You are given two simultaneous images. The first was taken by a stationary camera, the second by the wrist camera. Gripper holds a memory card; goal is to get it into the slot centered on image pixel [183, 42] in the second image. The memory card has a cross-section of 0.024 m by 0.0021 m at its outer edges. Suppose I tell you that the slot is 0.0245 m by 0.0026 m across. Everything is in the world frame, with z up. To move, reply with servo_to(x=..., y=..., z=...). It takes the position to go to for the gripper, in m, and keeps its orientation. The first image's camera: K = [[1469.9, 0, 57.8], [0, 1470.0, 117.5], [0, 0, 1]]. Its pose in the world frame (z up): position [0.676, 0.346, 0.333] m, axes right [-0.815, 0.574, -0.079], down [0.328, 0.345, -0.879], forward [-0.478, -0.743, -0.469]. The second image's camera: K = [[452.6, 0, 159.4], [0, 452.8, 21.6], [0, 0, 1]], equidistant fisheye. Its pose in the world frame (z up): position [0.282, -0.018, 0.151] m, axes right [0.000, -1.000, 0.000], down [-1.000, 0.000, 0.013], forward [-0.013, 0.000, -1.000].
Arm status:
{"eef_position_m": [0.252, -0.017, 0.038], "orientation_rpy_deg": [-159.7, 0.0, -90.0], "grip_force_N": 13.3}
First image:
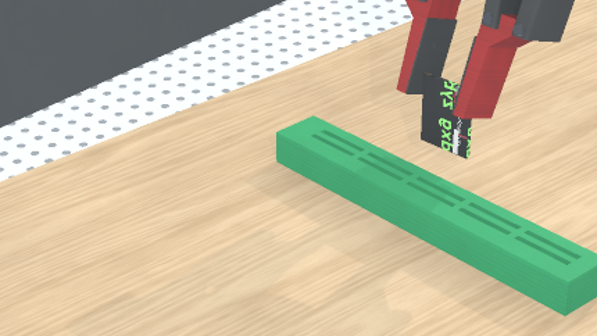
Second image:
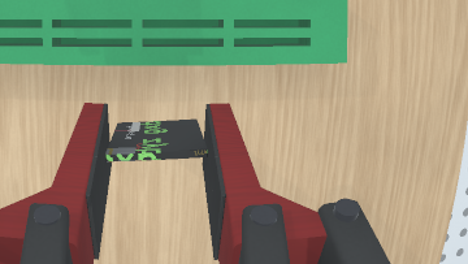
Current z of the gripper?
0.038
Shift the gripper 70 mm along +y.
servo_to(x=0.252, y=0.053, z=0.038)
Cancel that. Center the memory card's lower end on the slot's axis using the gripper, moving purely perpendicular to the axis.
servo_to(x=0.277, y=-0.025, z=0.038)
